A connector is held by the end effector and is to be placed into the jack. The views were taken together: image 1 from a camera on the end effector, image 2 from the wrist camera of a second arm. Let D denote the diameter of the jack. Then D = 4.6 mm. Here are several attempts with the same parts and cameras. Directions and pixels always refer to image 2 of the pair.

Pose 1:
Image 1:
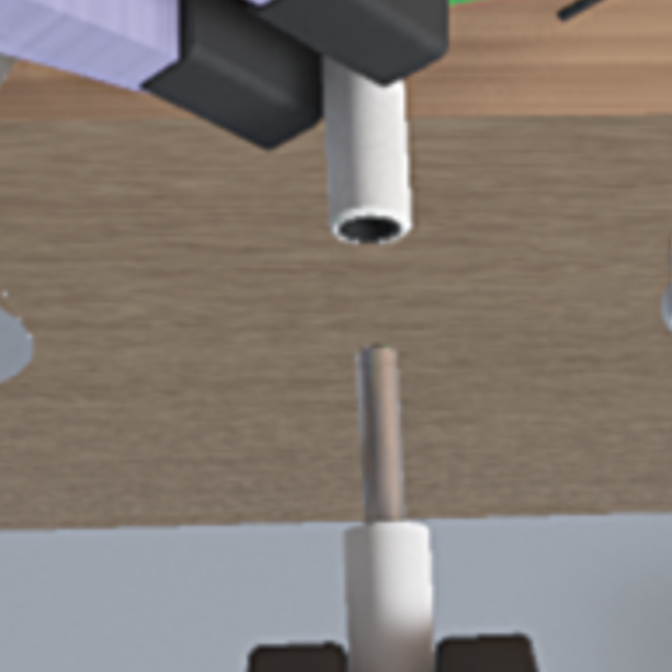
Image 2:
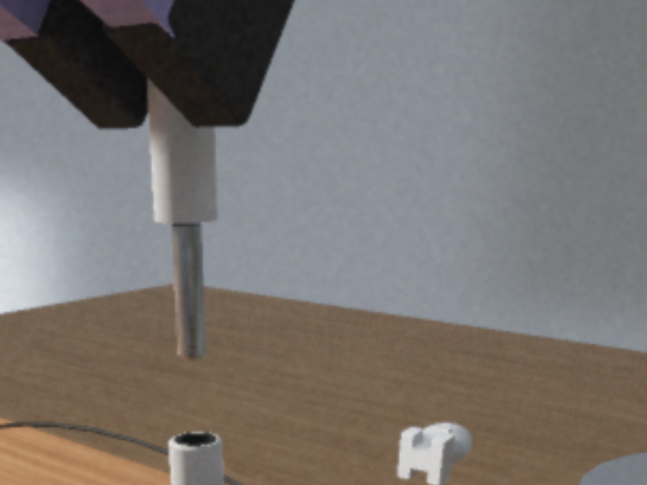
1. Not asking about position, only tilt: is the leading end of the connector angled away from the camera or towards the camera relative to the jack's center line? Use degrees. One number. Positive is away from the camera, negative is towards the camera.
0.0

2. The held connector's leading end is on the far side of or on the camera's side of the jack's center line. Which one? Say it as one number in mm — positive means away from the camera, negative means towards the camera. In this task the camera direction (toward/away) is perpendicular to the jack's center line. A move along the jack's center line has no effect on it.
0.0
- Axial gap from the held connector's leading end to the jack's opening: 11.9 mm

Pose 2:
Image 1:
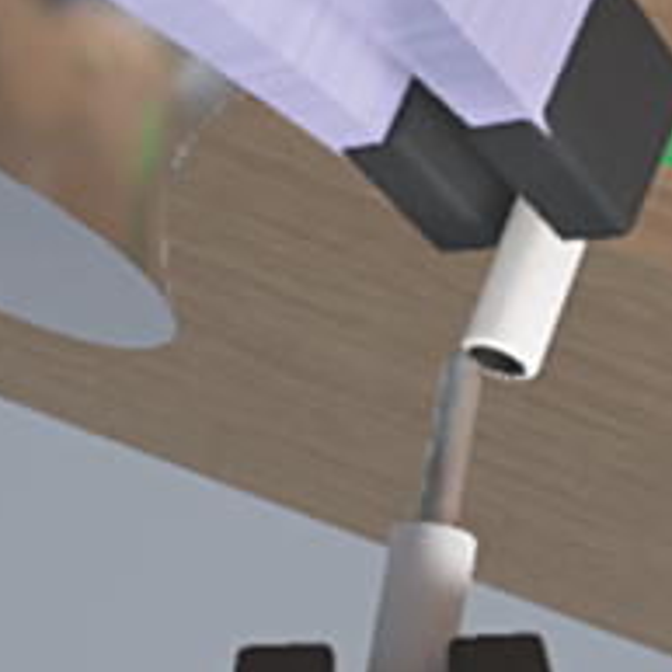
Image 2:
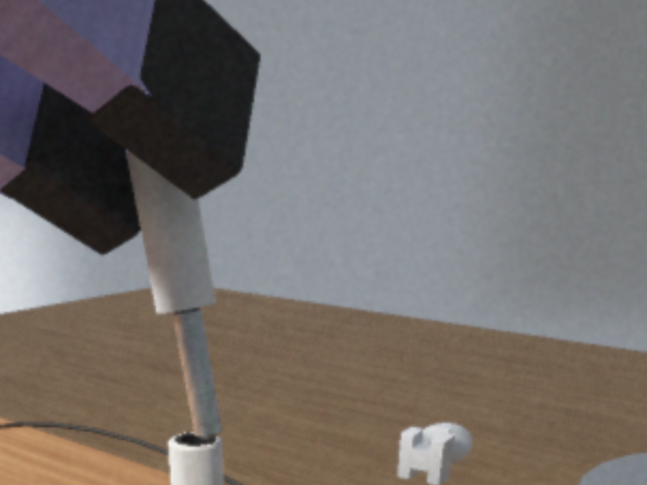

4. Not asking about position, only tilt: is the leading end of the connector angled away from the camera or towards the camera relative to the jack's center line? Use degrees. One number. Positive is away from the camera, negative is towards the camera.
-7.0

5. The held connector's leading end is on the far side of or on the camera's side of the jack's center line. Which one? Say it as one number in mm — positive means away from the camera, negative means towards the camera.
-2.4
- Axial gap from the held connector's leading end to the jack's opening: 1.1 mm

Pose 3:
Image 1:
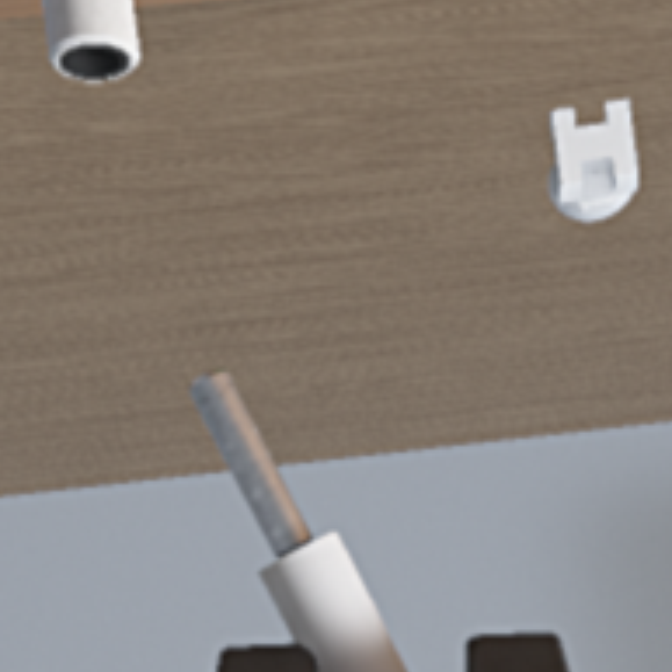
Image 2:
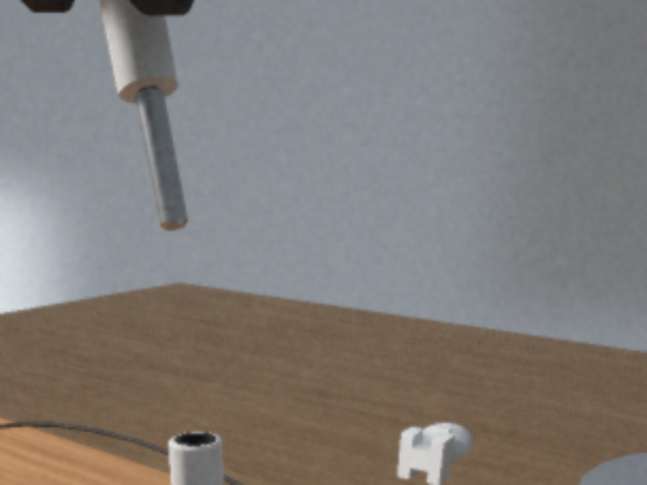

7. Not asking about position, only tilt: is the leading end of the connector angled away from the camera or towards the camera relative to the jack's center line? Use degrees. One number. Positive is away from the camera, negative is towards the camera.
-19.1

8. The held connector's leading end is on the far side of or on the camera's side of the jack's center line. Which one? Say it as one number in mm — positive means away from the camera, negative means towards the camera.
+6.4
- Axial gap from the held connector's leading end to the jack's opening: 28.4 mm
